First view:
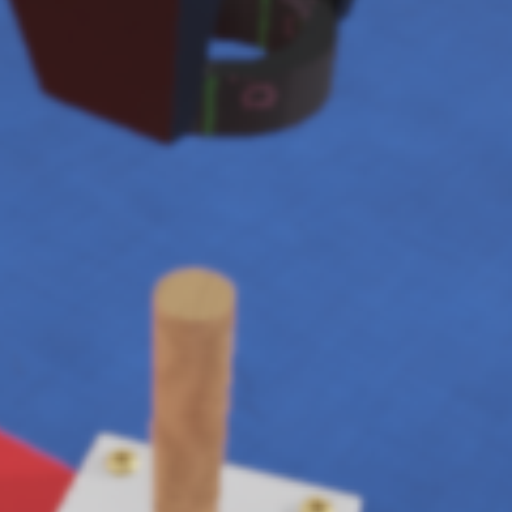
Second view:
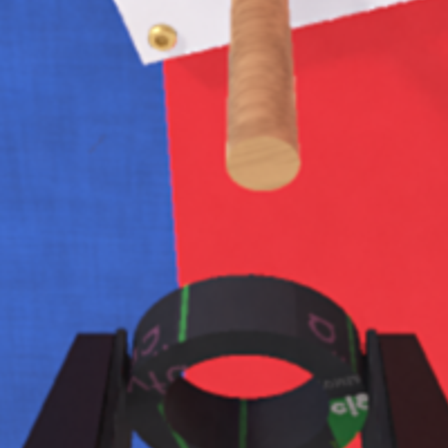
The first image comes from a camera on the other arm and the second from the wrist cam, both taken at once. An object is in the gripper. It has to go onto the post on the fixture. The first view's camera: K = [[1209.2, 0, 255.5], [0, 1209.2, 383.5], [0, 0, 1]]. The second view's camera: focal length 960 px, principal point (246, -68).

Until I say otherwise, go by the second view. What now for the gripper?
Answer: It's lined up and straight, so push it straight on.
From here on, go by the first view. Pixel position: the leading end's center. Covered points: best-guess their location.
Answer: (215, 79)
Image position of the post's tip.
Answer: (195, 294)
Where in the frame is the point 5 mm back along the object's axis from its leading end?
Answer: (218, 28)
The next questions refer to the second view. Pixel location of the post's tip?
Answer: (263, 164)
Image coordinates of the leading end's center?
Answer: (246, 349)
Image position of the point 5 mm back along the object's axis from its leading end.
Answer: (246, 398)
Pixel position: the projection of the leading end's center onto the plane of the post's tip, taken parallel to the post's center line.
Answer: (246, 164)
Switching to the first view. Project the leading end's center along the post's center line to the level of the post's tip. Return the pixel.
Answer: (205, 285)
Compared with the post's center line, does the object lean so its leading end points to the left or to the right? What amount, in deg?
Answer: 0 degrees
